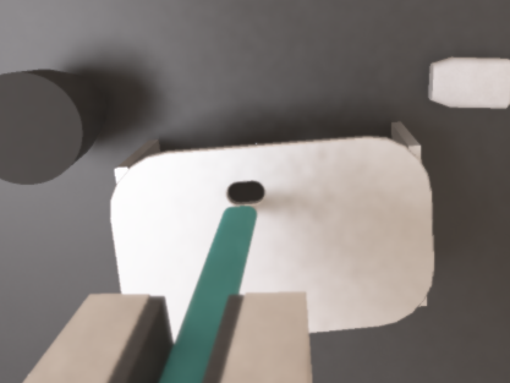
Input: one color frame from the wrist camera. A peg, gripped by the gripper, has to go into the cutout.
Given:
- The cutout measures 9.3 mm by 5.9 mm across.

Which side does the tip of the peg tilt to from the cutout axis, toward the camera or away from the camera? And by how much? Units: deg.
toward, 4°
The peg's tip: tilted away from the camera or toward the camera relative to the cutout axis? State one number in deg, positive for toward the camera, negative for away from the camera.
4
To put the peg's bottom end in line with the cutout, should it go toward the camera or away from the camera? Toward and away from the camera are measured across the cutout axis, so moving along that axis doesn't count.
toward
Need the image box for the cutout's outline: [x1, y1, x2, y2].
[226, 181, 264, 205]
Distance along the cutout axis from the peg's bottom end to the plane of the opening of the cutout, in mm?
8.1 mm
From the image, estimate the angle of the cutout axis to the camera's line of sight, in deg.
17°
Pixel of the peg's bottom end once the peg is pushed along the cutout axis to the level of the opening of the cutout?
(243, 204)
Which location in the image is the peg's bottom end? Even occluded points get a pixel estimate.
(240, 215)
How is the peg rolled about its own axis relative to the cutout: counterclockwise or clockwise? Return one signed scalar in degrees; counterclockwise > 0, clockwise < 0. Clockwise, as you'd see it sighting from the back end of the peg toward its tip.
-2
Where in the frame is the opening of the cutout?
(245, 193)
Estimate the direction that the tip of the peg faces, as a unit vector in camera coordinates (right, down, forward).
[-0.07, -0.27, 0.96]
